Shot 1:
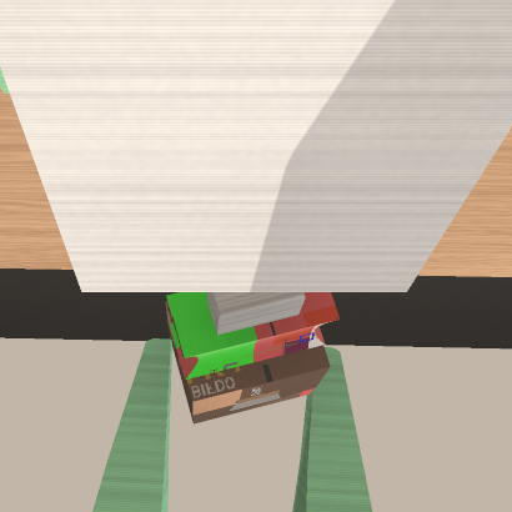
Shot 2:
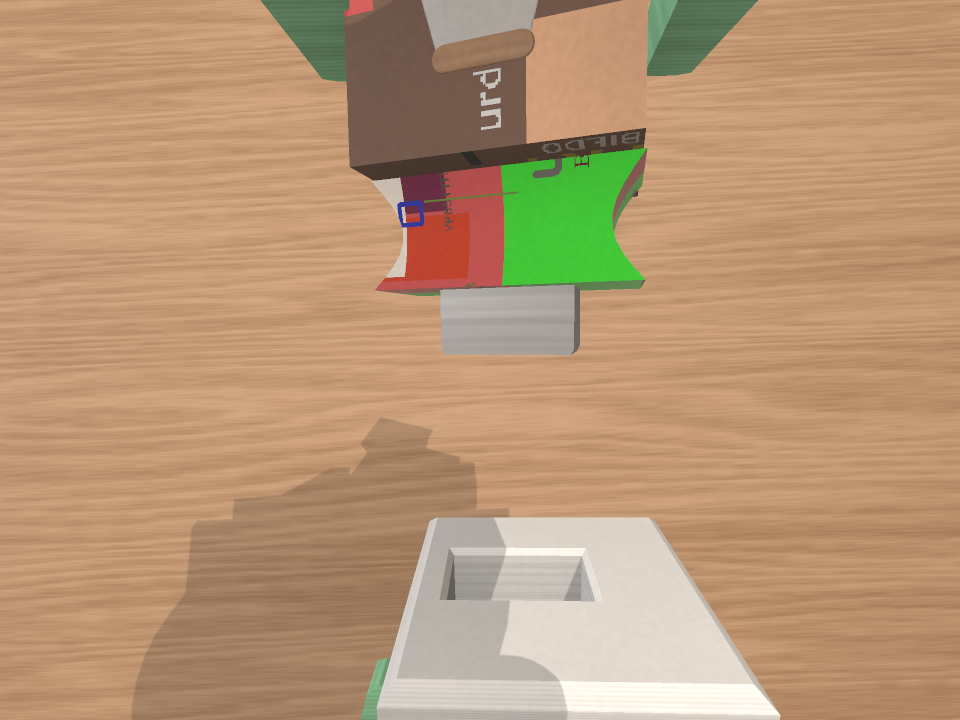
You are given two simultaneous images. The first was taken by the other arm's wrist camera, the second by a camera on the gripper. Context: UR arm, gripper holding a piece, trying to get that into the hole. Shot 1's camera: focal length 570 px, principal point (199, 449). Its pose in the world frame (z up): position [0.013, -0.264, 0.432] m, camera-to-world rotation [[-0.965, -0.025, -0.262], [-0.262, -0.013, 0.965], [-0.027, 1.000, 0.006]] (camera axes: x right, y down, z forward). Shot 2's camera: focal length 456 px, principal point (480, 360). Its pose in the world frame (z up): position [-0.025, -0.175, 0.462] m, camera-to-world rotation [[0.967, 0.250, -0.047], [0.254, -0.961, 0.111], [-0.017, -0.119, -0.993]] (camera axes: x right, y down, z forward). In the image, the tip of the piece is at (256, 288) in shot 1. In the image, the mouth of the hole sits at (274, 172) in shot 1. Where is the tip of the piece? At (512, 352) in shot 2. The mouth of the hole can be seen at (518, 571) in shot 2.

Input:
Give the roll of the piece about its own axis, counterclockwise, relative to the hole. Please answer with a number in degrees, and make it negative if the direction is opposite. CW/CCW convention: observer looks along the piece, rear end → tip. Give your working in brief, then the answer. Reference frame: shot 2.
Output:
Across its tip, its midline runs from (455, 352) to (573, 353)
Matched to the hole, that would run from (451, 353) to (573, 352)
So it's rolled about 15° clockwise
Final answer: -15

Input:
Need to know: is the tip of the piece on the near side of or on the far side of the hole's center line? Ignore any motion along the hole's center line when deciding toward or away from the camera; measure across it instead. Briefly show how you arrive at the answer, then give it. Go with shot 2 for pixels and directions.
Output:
Shot 2: tip at (512, 352), hole at (518, 571)
Shot 1: tip at (256, 288), hole at (274, 172)
Let g be the gap along the axis, d the offset away from shot 2's camera, and s the offset to the right in shot 2
s ≈ -0.7 mm
In shot 2 it looks 25.4 mm out along the axis: 0.82 g + 0.57 d = 25.4
In shot 1 it looks 19.0 mm out along the axis: 0.68 g - 0.72 d + 0.15 s = 19.0
Solving: g = 29.8 mm, d = 1.6 mm
Final answer: Far side

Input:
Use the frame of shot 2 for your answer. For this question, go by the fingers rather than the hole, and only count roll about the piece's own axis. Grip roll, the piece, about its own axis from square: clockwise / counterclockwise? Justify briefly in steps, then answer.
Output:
Across its tip, its midline runs from (455, 352) to (573, 353)
Square in the fingers, that would run from (451, 353) to (572, 352)
So it's rolled about 18° clockwise
Final answer: Clockwise

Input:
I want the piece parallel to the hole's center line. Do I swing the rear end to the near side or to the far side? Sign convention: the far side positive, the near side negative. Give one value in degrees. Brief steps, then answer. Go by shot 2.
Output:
If it were straight, the piece would be seen about 81° from end-on
It's seen about 86° from end-on
Its rear end leans 86 - 81 = 5° to the far side, so its tip points to the near side
Final answer: -5

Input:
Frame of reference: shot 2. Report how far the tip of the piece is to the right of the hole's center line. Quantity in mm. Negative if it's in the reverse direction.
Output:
-0.7
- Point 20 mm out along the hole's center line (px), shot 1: (259, 263)
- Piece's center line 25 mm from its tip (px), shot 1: (245, 340)
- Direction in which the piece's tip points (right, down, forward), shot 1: [0.00, -0.19, -0.98]
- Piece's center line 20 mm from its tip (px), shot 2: (510, 192)
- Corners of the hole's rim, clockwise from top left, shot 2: (453, 550), (581, 551), (596, 597), (446, 595)
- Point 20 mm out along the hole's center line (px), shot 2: (517, 430)
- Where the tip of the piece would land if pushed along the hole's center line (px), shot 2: (513, 564)
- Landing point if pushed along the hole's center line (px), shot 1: (278, 161)

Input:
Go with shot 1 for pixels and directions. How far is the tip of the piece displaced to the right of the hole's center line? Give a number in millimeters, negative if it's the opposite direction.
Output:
0.3

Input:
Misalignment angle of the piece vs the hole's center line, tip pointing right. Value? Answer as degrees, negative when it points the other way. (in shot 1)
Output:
1

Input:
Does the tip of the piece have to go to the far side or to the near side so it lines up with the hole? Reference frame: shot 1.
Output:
Near side

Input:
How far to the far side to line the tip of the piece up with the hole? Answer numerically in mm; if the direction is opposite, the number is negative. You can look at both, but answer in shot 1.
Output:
-1.8
